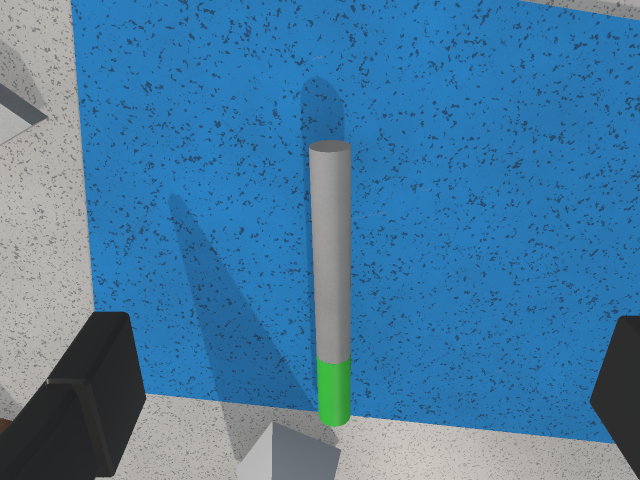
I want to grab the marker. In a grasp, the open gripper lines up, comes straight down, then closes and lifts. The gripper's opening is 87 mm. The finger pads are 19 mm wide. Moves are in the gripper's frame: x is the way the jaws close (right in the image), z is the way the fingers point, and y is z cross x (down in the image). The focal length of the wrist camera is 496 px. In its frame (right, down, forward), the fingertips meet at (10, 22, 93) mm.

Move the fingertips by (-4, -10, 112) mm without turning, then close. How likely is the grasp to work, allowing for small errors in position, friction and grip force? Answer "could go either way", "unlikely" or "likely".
likely

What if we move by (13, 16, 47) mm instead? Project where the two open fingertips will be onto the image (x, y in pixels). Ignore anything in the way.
(247, 292) and (549, 295)

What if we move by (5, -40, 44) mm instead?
(195, 93) and (574, 96)
